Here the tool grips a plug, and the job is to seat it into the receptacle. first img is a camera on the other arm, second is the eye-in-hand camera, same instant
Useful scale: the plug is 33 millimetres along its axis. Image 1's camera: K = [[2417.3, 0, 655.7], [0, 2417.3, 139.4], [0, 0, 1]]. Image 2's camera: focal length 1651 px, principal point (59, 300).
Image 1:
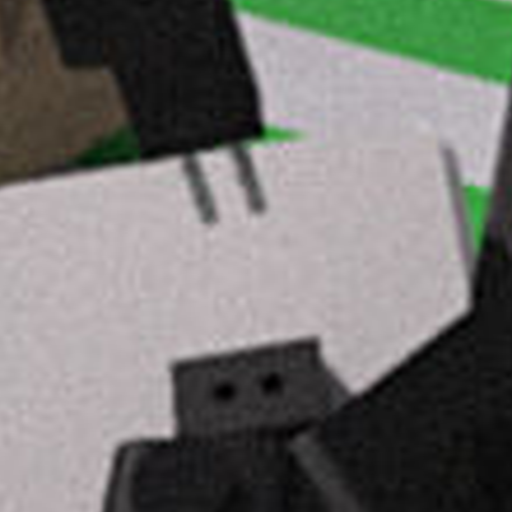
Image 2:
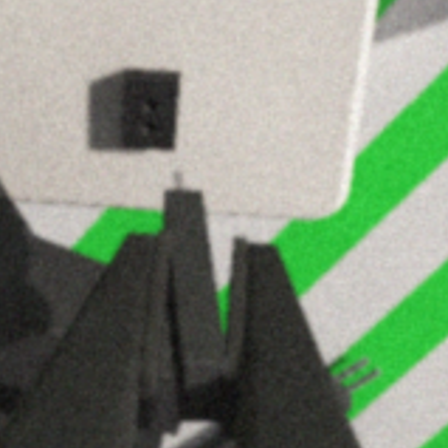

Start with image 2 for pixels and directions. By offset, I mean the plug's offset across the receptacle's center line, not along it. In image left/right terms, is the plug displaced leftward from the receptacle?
No
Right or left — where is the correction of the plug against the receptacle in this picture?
Left
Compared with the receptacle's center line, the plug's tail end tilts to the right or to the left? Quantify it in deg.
5° right
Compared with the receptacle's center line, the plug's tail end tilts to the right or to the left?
Right
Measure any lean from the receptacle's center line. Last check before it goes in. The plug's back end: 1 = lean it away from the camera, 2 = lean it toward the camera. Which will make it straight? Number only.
1
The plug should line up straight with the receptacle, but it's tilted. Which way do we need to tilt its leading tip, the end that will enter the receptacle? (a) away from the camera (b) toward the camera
b
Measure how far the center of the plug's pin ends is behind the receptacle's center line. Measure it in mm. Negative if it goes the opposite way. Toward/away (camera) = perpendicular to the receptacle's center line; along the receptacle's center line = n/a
1.2
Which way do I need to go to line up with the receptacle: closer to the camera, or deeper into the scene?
Closer to the camera.
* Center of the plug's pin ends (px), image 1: (234, 213)
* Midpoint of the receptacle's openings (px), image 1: (248, 387)
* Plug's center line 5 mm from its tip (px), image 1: (209, 143)
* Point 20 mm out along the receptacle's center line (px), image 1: (181, 128)
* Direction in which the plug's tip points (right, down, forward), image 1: [0.13, 0.73, 0.67]
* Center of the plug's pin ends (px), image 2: (177, 185)
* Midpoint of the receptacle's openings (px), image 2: (149, 115)
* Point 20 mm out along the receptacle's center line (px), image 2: (141, 232)
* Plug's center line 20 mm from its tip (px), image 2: (191, 301)
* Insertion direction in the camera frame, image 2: [0.08, -0.62, 0.78]
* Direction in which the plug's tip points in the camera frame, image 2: [0.00, -0.55, 0.83]
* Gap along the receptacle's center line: 10.3 mm
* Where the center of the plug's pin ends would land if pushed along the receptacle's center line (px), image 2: (180, 127)
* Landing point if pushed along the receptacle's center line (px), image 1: (265, 340)
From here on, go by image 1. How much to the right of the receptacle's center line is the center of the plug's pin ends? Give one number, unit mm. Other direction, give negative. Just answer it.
1.5
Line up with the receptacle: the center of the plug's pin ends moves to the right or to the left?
Left
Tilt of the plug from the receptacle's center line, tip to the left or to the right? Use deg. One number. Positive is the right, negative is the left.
4
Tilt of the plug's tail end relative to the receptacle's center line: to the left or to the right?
Left
